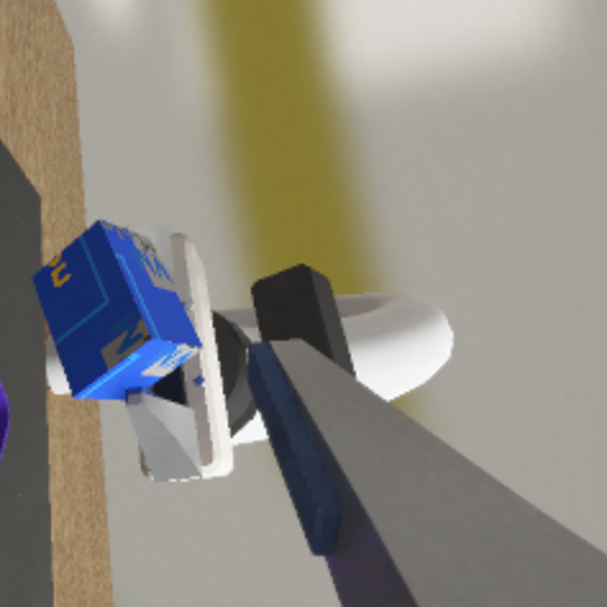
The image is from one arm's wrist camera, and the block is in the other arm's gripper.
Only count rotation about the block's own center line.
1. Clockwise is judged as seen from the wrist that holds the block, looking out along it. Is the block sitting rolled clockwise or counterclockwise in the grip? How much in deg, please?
clockwise, 19°
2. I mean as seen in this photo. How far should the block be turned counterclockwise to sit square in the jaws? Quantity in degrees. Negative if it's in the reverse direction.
-19
